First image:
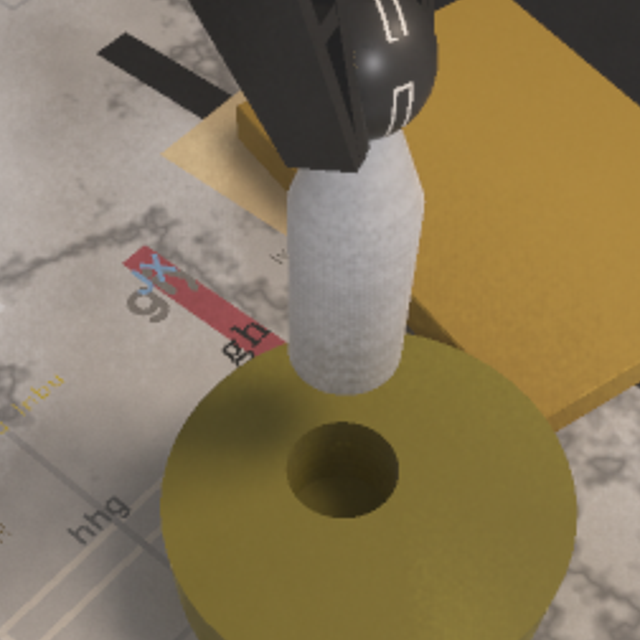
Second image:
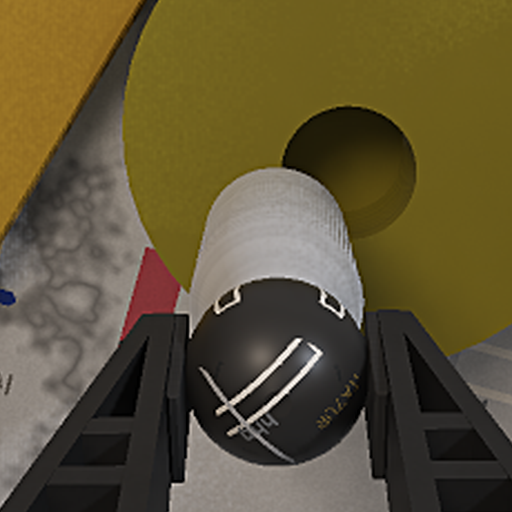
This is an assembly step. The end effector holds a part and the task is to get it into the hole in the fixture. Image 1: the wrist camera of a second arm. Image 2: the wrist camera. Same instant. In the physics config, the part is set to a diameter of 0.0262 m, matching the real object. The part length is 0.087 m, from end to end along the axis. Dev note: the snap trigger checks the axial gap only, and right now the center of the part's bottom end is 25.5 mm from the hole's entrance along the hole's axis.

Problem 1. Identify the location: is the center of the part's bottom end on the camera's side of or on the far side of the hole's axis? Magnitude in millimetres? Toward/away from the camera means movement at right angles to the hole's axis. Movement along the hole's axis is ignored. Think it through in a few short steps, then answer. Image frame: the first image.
Leading end at (344, 349), hole at (342, 469)
Gap along the axis ≈ 25.5 mm
Pushed straight in, it lands at (341, 413)
Its miss has a component of 55.8 px away from the camera
Scale that way ≈ 3.35 px/mm
Offset = 55.8 / 3.35 = 16.7 mm
Final answer: 16.7 mm to the far side
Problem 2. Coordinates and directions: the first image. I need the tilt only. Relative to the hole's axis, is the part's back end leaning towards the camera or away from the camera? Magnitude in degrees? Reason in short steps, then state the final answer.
Leading end at (344, 349)
50 mm back along its center line: (357, 181)
If it were straight, that would be at (353, 180)
The difference has a component of 1.2 px towards the camera
At about 3.91 px/mm, that's 1.2 / 3.91 = 0.3 mm
Its back end leans asin(0.3 / 50) = 0° that way
Final answer: 0°
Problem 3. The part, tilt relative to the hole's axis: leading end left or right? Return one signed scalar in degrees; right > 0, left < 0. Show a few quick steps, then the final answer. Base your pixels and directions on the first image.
Leading end at (344, 349)
50 mm back along its center line: (357, 181)
If it were straight, that would be at (353, 180)
The difference has a component of 3.9 px right
At about 5.36 px/mm, that's 3.9 / 5.36 = 0.7 mm
Its back end leans asin(0.7 / 50) = 1° that way, so its leading end points left
Final answer: -1
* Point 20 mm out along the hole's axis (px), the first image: (345, 423)
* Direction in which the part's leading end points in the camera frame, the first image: [0.02, 0.43, 0.90]
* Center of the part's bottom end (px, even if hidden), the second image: (275, 236)
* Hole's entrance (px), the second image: (348, 173)
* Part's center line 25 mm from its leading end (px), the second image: (275, 270)
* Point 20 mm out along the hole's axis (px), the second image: (355, 193)
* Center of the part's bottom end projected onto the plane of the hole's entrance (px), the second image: (275, 206)
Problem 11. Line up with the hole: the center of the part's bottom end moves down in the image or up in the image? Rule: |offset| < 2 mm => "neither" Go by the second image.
Up
